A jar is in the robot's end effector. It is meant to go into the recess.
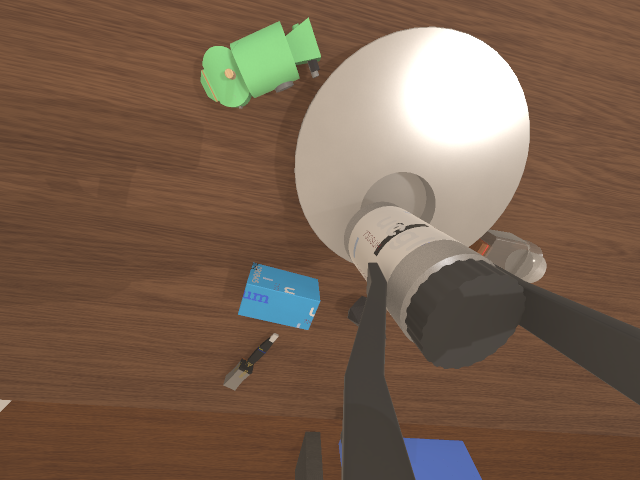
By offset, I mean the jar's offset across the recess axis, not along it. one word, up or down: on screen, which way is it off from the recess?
down
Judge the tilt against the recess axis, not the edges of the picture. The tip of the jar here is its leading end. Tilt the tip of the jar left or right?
Right
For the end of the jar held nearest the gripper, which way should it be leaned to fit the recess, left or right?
left
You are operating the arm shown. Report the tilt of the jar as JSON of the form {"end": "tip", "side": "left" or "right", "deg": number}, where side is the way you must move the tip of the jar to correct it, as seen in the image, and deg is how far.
{"end": "tip", "side": "right", "deg": 9}
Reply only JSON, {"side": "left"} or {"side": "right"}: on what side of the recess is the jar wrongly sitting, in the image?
{"side": "left"}
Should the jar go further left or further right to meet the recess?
right
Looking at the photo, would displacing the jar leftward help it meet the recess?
No
